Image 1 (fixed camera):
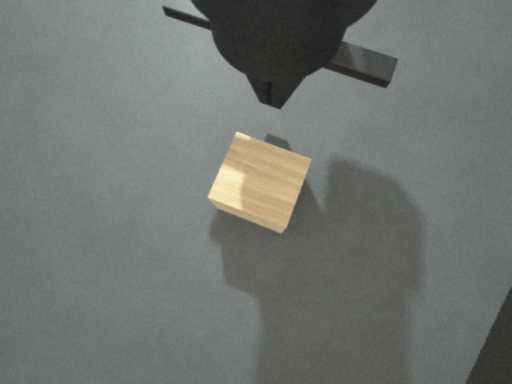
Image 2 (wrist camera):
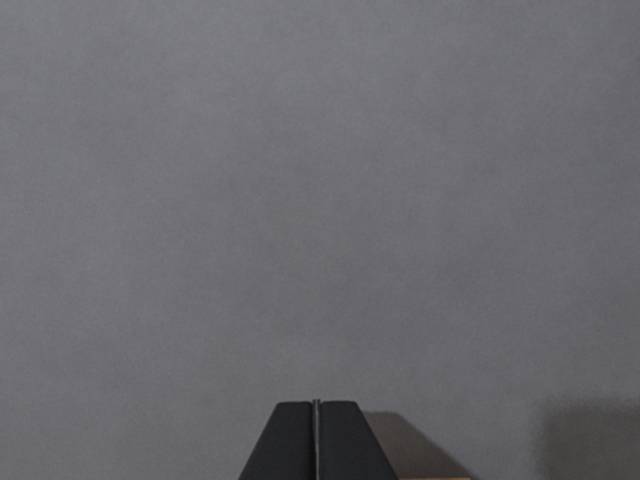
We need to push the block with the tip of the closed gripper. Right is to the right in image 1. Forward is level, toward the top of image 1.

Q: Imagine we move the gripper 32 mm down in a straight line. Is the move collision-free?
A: No
